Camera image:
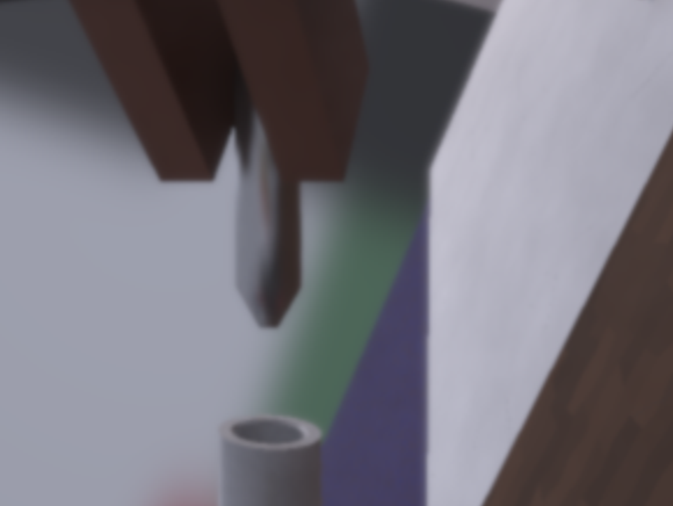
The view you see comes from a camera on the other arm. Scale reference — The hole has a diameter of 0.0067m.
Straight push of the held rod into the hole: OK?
Yes. It's lined up and straight, so slide it straight in.

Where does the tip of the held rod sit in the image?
[268, 326]

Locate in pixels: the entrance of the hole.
[269, 430]

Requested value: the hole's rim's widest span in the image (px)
71 px

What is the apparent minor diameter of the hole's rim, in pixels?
23 px

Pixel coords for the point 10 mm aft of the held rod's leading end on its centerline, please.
[268, 221]

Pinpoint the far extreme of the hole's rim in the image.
[269, 419]

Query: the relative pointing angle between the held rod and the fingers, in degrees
47°

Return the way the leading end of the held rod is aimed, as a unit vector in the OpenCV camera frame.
[0.00, 1.00, -0.01]

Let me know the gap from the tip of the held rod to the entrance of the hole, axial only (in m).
0.010 m

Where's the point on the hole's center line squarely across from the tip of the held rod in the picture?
[268, 326]

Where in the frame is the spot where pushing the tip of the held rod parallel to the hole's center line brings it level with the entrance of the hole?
[268, 431]
